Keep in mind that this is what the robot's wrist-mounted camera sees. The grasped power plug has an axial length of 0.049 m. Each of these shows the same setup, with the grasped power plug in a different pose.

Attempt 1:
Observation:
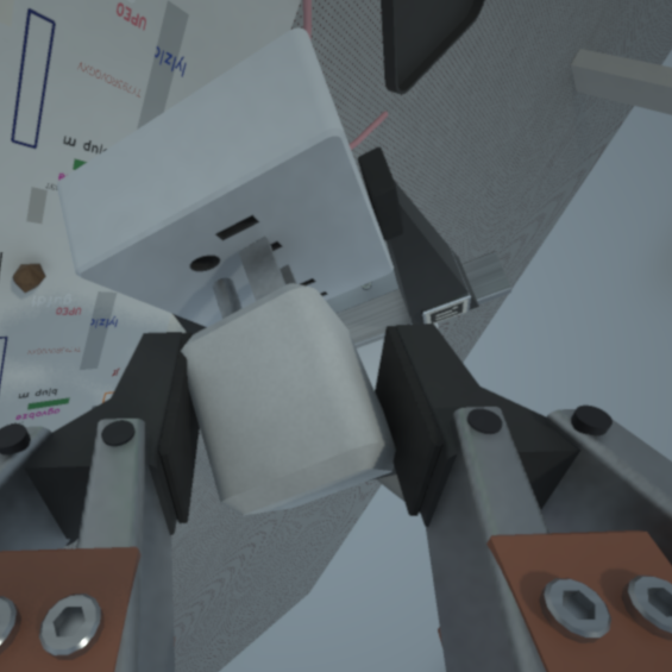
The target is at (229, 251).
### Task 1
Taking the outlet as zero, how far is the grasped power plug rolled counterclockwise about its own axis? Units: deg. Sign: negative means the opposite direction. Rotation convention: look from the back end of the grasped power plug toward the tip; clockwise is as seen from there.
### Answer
-1

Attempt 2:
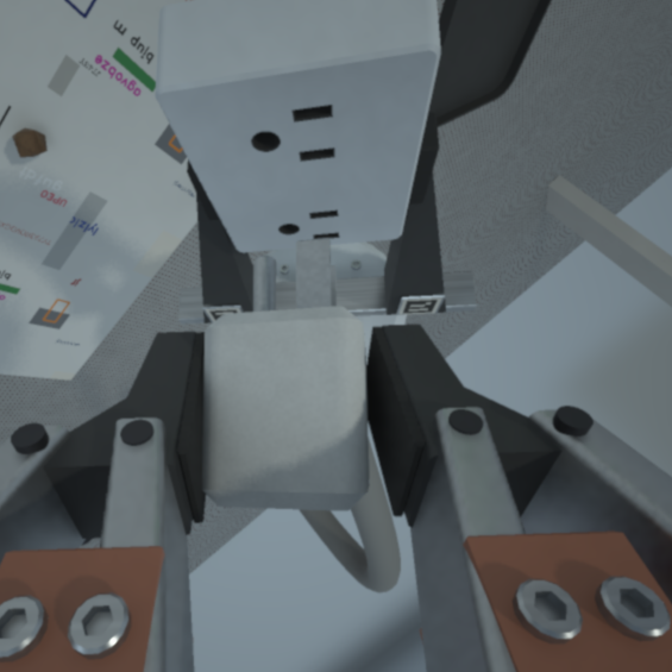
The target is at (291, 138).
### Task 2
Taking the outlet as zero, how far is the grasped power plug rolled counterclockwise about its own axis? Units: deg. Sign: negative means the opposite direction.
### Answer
3

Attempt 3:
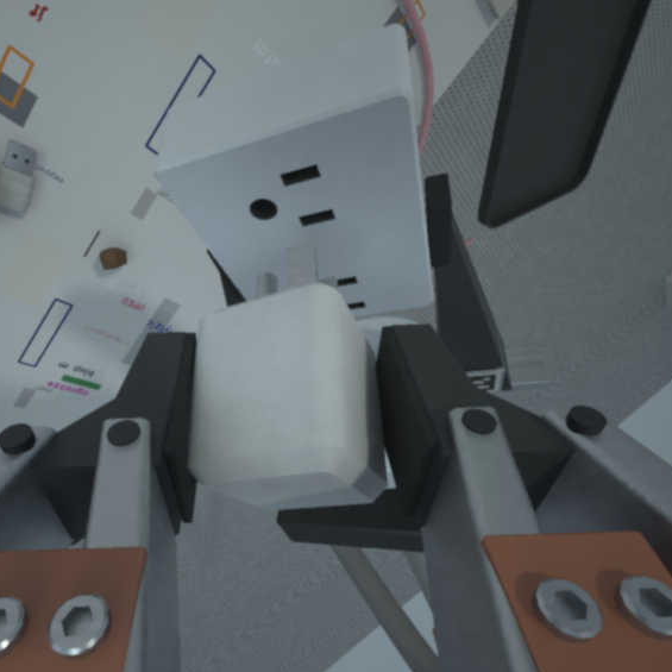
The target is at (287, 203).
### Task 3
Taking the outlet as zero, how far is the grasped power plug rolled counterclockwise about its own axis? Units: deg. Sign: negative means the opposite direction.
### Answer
5

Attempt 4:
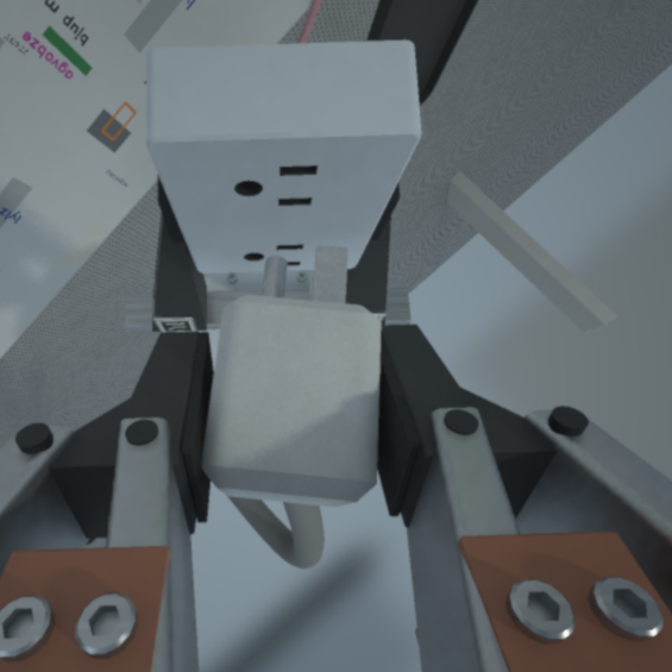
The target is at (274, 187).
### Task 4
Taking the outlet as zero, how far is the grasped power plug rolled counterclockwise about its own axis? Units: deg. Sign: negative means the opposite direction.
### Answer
0

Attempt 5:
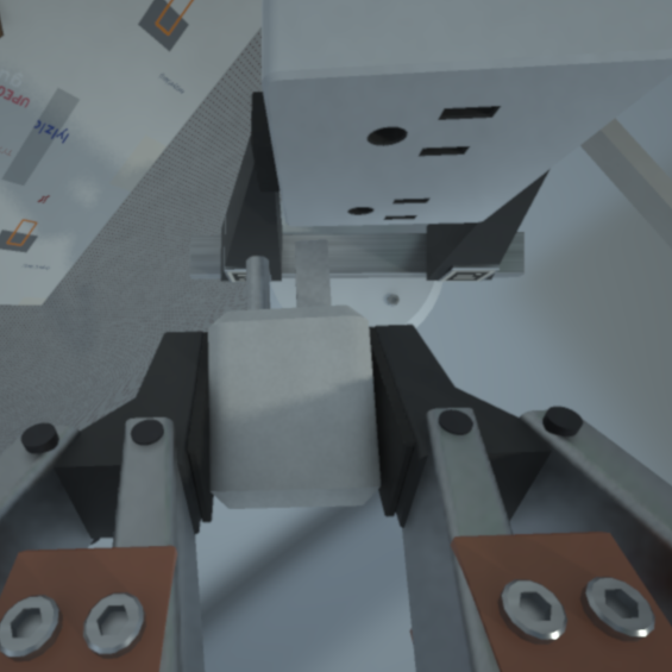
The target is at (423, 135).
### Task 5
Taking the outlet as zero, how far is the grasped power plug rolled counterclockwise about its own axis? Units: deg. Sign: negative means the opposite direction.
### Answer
-2

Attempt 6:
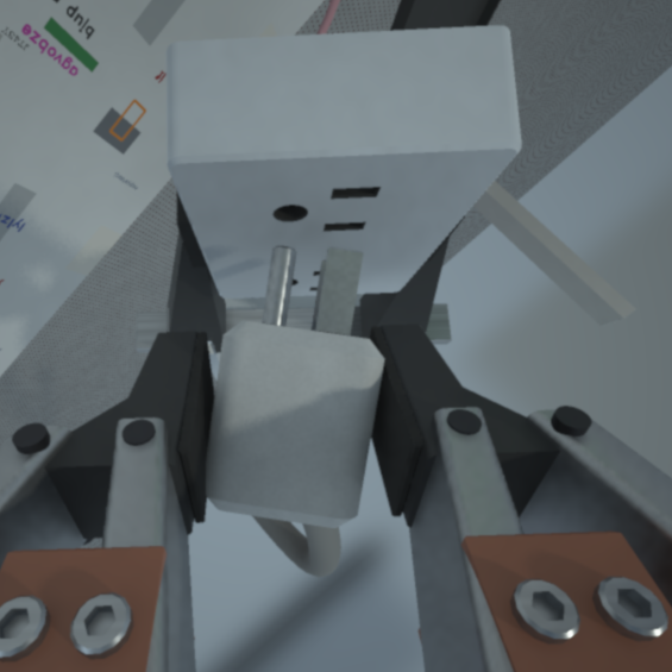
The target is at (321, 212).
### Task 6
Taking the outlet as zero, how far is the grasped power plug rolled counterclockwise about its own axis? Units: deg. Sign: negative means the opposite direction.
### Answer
0

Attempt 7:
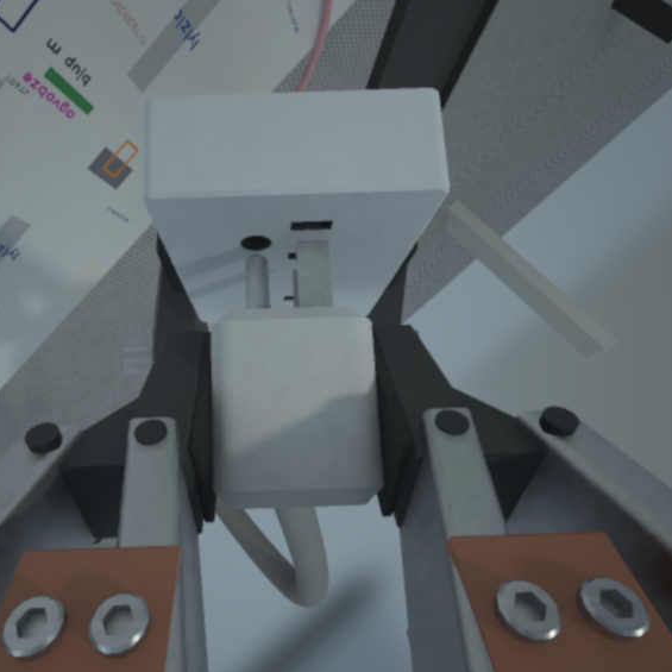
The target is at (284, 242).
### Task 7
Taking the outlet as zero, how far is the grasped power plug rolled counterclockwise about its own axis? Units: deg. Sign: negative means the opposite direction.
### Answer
0
